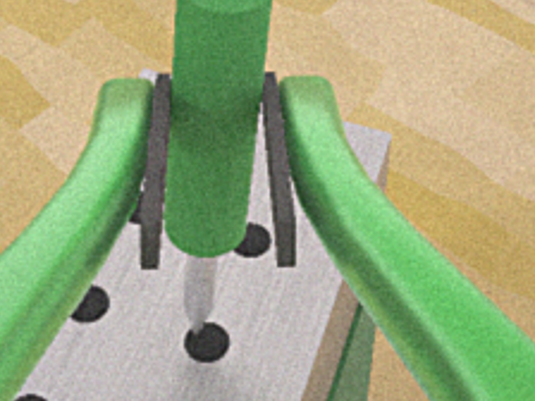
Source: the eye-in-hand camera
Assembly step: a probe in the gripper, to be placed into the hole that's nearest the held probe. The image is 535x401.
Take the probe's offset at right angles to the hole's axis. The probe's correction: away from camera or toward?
Toward the camera.
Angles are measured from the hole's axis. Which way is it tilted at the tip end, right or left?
left
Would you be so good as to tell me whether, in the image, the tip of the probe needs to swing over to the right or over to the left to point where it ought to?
It needs to swing 4° over to the right.
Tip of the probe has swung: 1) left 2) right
1
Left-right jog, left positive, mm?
-1.6 mm
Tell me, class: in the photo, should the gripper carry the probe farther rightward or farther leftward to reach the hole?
It should carry it farther rightward.
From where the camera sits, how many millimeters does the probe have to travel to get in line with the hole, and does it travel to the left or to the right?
1.6 mm, to the right
